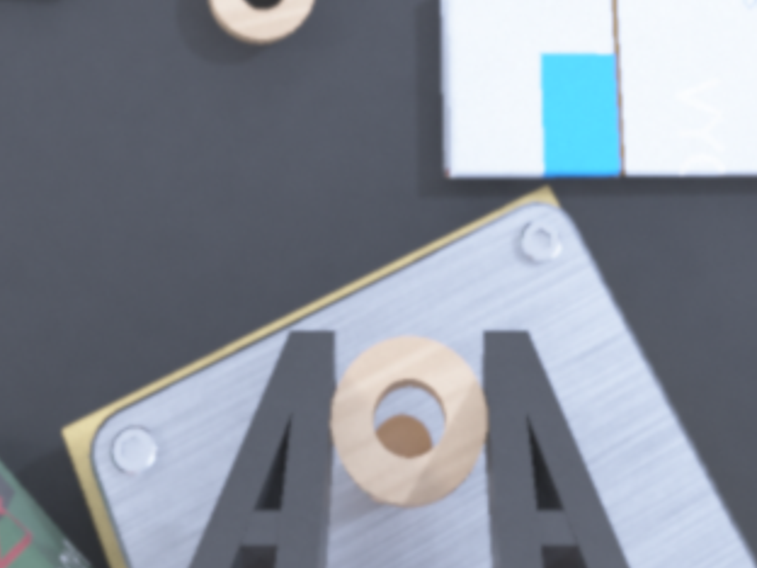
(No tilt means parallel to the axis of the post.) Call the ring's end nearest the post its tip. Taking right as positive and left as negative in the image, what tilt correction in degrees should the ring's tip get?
-3°

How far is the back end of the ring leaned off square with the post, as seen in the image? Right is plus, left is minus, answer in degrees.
-3°

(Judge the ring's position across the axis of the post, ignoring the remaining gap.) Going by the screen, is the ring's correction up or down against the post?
The correction is down on the screen.
